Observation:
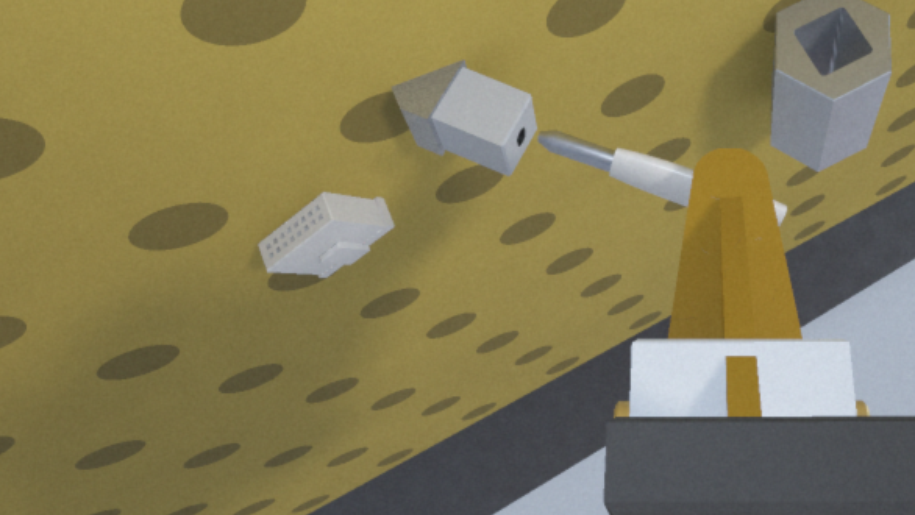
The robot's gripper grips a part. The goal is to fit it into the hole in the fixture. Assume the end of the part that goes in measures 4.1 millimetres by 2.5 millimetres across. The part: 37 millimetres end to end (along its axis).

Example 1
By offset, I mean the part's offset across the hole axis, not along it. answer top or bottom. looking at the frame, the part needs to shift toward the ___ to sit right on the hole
bottom

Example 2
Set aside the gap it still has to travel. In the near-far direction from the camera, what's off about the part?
It's too near the camera.

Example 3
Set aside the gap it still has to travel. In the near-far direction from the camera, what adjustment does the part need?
Move it farther from the camera.

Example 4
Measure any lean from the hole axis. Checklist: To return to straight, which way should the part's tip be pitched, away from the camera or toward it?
The tip should be pitched 6.9° away from the camera.

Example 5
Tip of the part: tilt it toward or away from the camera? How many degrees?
Away, 6.9°

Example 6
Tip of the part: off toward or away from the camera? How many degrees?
Toward, 6.9°

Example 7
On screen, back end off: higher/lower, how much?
Higher, 3.4°
